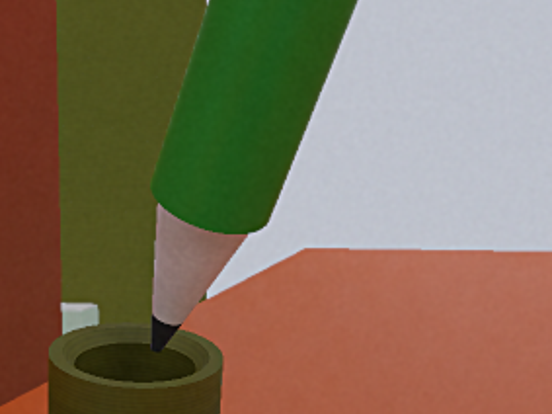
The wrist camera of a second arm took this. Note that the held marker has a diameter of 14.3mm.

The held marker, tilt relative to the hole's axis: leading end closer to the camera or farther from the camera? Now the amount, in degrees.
16° farther
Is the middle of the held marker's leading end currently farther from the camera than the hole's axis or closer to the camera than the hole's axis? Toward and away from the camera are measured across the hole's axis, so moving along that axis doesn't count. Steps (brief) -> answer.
Leading end at (155, 348), hole at (135, 353)
Gap along the axis ≈ 1.1 mm
Pushed straight in, it lands at (155, 357)
Its miss has a component of 3.0 px closer to the camera
Scale that way ≈ 2.95 px/mm
Offset = 3.0 / 2.95 = 1.0 mm
So: Closer
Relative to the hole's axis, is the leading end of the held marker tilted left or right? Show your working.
Leading end at (155, 348)
30 mm back along its center line: (230, 143)
If it were straight, that would be at (167, 112)
The difference has a component of 62.0 px right
At about 8.83 px/mm, that's 62.0 / 8.83 = 7.0 mm
Its rear end leans asin(7.0 / 30) = 13° that way, so its leading end points left
So: Left
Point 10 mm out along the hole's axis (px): (138, 279)
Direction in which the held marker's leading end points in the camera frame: [-0.20, 0.77, 0.60]
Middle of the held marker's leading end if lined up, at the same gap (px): (135, 345)
